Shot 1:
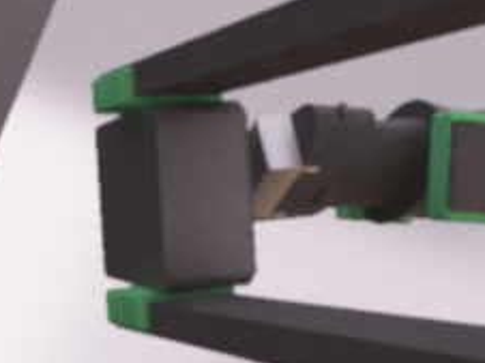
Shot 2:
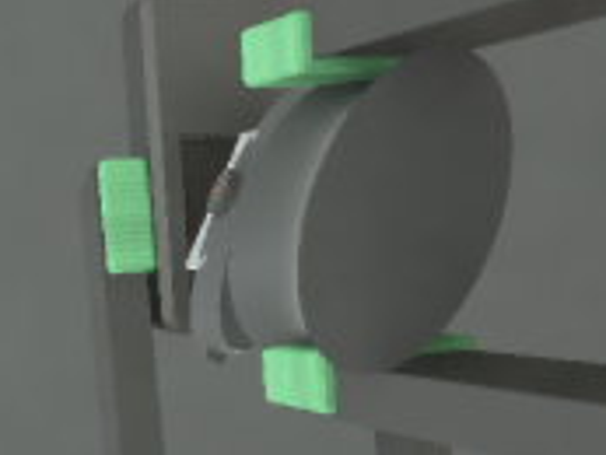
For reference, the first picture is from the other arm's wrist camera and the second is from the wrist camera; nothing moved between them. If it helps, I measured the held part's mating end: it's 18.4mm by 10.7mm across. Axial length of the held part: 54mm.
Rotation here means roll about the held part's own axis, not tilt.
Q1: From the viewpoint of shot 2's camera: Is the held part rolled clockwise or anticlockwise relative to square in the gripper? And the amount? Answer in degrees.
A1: clockwise, 28°
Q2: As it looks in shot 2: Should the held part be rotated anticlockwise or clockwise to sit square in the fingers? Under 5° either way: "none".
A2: anticlockwise
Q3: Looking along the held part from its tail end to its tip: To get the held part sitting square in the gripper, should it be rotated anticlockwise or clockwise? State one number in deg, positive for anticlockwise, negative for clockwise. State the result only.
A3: 28
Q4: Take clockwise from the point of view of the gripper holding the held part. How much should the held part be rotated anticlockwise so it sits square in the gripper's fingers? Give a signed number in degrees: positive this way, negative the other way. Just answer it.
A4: 28
